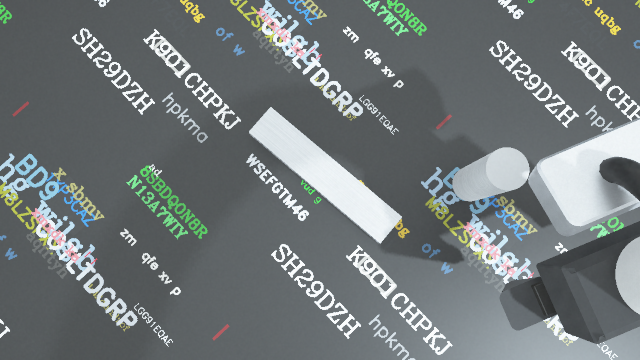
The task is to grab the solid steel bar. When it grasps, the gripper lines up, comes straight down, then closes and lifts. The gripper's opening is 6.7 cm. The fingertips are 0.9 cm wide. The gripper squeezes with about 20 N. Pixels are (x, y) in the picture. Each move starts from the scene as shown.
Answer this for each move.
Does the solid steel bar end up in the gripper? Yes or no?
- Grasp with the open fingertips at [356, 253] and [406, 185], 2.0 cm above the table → No
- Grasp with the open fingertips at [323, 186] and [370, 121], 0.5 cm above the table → No
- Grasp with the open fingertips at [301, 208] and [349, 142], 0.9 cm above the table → Yes
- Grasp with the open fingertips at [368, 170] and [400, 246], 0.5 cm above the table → No
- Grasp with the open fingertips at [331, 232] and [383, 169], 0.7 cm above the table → Yes
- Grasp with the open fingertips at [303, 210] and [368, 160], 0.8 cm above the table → Yes
